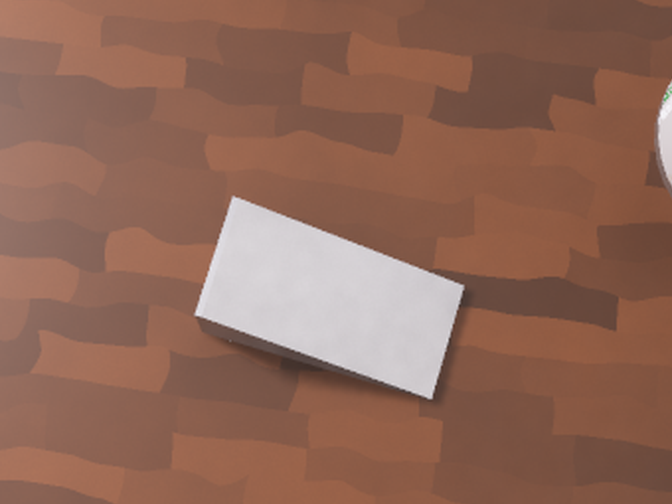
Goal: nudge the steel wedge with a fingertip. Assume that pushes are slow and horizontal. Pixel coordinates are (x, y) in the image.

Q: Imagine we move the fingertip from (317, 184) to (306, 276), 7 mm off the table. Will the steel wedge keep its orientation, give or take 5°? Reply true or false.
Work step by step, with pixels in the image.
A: In the image, it goes mostly down.
The center of mass is at (302, 294).
The push's line passes through the center of mass.
Pushing down, through the center of mass, slides it with almost no turn.
Answer: true
